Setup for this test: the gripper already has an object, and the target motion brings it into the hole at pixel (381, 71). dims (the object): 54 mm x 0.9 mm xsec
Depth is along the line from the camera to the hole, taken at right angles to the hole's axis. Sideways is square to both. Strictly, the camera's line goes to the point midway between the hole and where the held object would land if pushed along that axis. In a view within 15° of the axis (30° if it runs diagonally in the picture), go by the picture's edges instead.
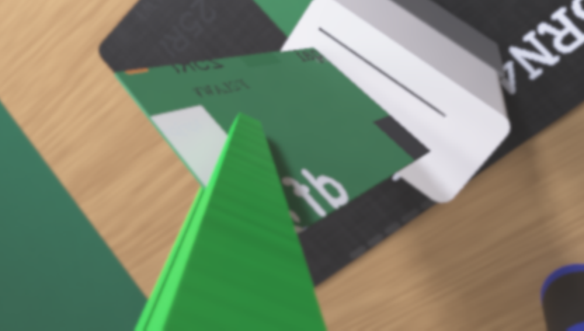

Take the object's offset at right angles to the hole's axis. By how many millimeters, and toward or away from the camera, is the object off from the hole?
6.2 mm away from the camera.

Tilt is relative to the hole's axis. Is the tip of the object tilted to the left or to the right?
The tip is tilted to the right.

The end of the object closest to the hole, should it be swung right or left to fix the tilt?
It should be swung left.

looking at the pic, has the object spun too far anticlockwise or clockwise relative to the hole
anticlockwise
